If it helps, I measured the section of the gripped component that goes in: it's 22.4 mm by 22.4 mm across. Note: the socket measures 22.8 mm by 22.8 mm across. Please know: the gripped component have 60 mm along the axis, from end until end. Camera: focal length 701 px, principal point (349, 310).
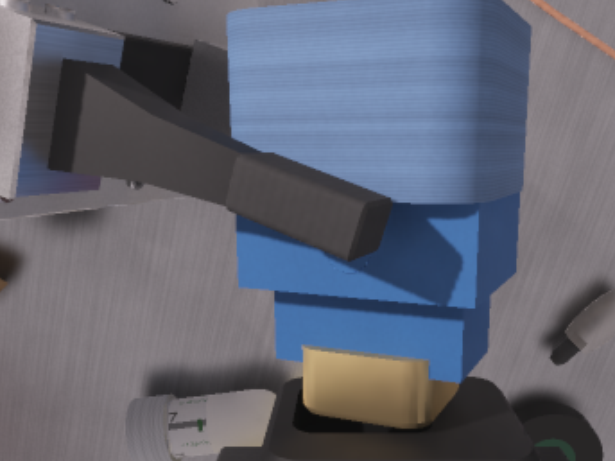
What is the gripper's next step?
Roll the gripped component 23 degrees counterclockwise, as seen from its rear end. Move the gripped component 3.6 mm left. Then push it straight in.
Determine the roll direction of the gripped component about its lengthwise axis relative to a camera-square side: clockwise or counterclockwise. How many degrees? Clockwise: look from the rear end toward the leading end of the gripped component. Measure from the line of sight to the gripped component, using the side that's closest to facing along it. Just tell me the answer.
clockwise, 21 degrees
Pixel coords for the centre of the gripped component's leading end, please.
(383, 399)
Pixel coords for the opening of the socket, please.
(362, 406)
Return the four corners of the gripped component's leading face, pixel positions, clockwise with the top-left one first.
(299, 411), (350, 373), (459, 388), (423, 432)
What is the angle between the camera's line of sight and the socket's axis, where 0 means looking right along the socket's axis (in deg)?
69 degrees
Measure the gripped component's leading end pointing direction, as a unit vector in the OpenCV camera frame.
[0.00, 0.97, 0.23]
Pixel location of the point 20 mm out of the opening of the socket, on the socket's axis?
(362, 292)
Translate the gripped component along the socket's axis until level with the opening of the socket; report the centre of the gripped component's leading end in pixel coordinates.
(383, 406)
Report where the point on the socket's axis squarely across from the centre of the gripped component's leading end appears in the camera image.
(362, 399)
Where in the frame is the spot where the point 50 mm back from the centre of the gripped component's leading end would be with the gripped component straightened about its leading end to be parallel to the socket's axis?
(386, 95)
